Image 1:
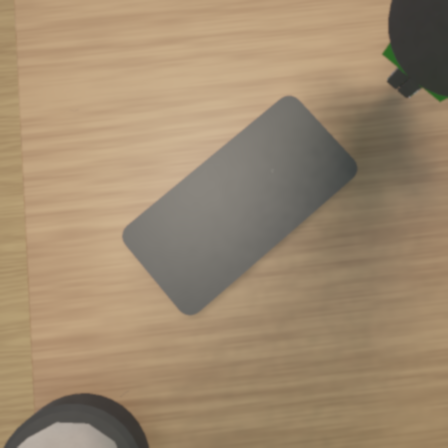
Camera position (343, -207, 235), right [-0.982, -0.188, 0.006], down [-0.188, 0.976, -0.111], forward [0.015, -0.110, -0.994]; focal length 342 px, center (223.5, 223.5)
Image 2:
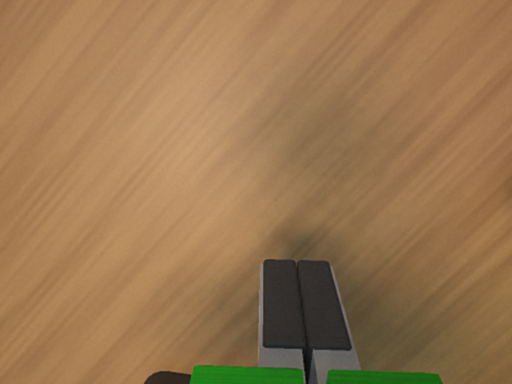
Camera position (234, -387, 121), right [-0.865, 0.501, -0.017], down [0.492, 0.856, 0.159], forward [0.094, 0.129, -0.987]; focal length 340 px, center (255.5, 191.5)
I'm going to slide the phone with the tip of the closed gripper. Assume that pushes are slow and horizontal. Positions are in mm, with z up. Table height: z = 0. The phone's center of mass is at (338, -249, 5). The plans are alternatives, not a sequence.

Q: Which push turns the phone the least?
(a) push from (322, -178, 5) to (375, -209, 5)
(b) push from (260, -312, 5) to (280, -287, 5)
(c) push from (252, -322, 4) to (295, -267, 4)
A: (b)

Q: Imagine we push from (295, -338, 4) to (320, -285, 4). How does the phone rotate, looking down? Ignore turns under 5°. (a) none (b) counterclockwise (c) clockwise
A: a

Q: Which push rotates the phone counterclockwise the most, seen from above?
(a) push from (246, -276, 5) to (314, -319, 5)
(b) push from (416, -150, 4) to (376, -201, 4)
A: (a)
